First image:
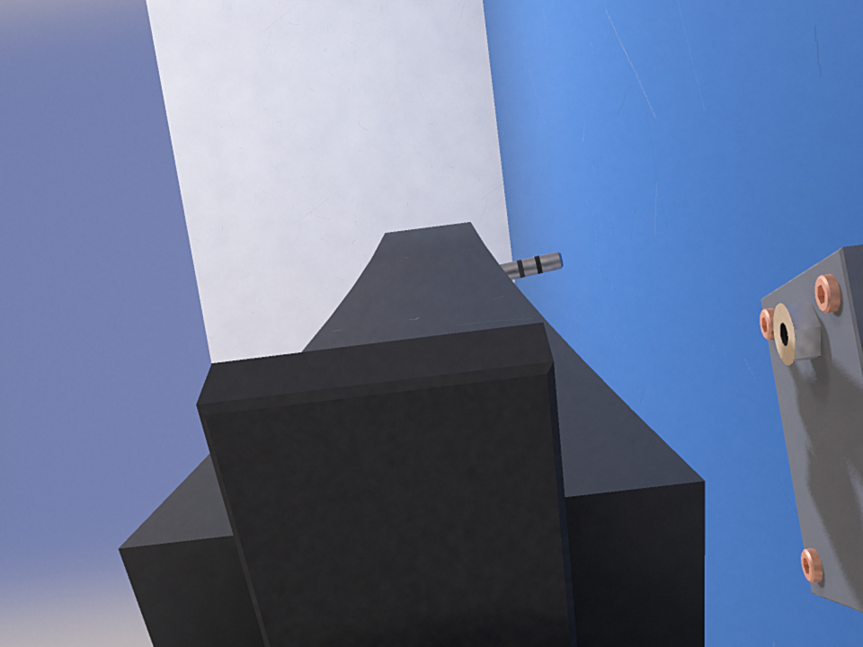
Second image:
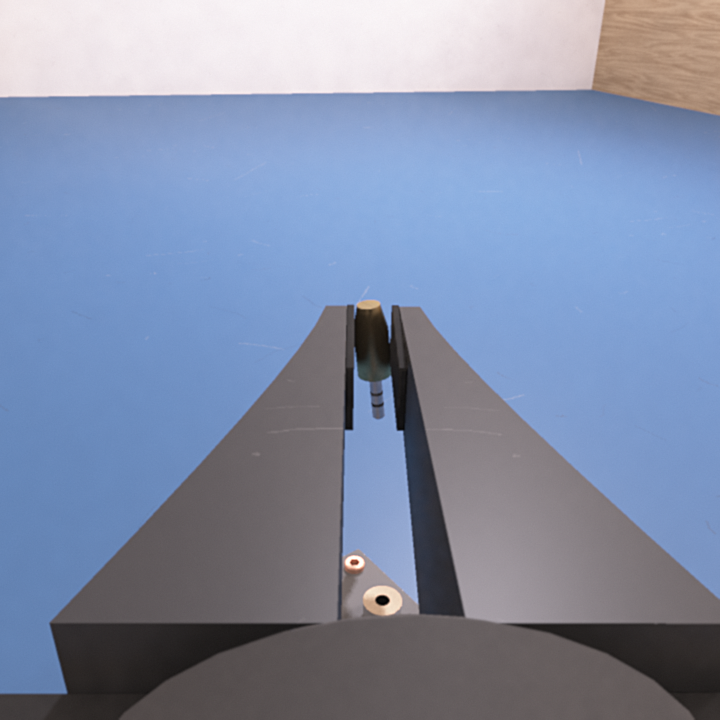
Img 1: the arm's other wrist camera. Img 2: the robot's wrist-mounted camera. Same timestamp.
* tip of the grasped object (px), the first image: (562, 259)
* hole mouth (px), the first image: (784, 334)
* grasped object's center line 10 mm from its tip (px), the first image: (511, 270)
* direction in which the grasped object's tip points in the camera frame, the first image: [0.97, -0.22, -0.09]
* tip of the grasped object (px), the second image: (378, 417)
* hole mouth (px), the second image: (382, 600)
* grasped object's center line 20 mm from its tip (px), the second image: (373, 353)
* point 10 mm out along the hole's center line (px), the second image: (383, 570)
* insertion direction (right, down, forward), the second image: [-0.02, 0.89, 0.46]
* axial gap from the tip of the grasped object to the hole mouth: 29.2 mm
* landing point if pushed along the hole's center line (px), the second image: (376, 500)
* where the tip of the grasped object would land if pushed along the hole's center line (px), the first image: (712, 240)

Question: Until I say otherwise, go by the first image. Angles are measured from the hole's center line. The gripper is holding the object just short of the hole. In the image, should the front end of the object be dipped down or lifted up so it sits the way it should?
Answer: down

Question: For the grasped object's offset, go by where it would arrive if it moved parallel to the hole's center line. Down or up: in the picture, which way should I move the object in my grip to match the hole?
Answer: down

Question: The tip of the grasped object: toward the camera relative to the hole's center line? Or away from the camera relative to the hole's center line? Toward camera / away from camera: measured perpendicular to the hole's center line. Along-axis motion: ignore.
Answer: away

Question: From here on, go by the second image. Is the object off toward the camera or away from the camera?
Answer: away from the camera

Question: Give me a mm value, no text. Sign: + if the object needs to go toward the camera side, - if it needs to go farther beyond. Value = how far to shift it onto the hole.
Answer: 39.8
